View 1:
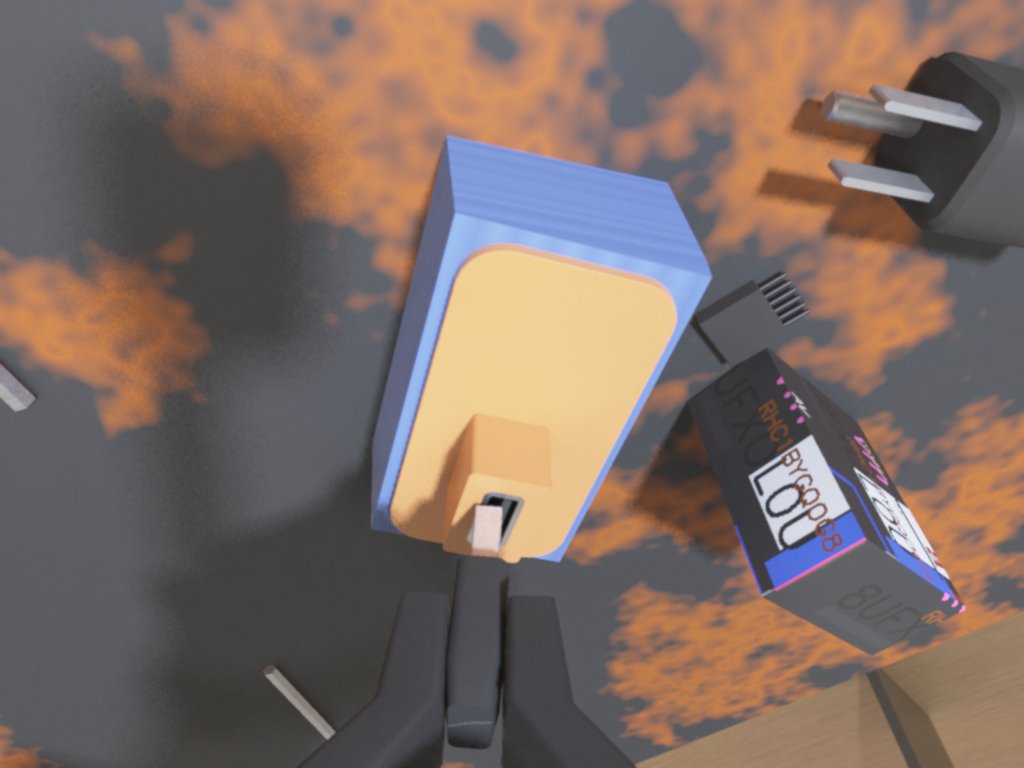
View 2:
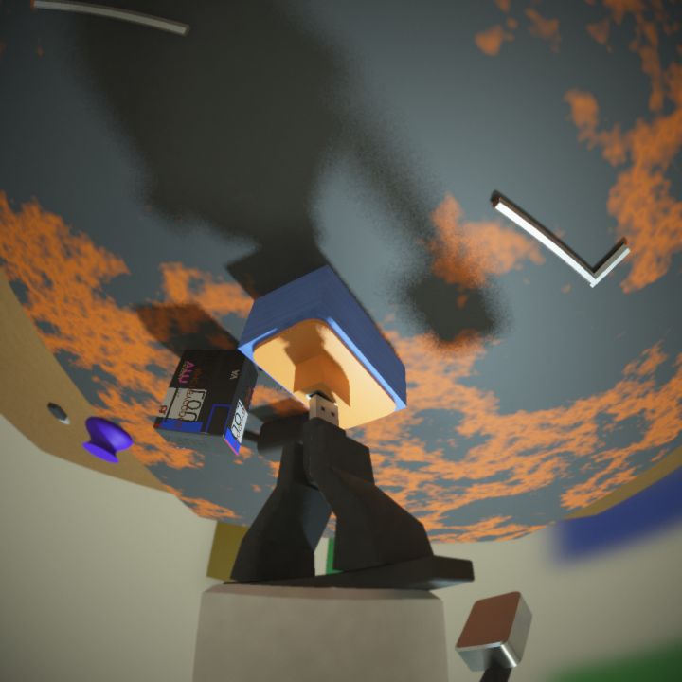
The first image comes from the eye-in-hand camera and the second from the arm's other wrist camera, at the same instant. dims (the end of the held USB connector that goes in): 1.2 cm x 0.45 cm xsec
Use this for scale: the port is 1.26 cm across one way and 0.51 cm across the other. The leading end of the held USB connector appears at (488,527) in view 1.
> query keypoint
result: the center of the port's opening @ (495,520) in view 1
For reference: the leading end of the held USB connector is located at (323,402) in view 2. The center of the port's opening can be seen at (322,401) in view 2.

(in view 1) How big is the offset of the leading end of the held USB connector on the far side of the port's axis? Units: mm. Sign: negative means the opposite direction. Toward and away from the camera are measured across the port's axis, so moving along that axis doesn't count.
0.4
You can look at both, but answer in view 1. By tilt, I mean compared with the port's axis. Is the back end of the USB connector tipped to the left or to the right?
left
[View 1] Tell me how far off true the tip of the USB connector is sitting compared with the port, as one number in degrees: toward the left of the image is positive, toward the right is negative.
-2.8°
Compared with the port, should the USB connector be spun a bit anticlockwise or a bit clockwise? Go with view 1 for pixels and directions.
clockwise
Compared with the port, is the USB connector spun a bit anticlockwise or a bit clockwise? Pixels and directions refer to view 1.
anticlockwise
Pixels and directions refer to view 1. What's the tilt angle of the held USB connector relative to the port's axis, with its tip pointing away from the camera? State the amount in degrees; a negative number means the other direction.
0.5
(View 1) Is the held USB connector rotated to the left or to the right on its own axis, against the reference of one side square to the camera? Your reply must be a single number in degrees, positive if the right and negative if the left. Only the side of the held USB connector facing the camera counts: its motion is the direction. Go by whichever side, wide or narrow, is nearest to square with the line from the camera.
-1.7
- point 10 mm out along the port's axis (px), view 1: (494,568)
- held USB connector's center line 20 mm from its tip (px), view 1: (478,629)
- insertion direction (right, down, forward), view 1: [0.00, -0.66, 0.75]
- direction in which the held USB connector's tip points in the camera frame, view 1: [0.05, -0.65, 0.76]
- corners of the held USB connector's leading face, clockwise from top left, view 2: (308,399), (316,393), (338,405), (330,410)
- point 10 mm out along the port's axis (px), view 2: (322,422)
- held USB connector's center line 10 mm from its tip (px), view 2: (324,423)
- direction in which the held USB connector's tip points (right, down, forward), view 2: [-0.06, -0.68, 0.73]
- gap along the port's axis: 1.3 mm
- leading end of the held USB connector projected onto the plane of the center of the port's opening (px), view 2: (323,399)
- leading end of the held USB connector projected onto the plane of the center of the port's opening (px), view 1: (488,521)
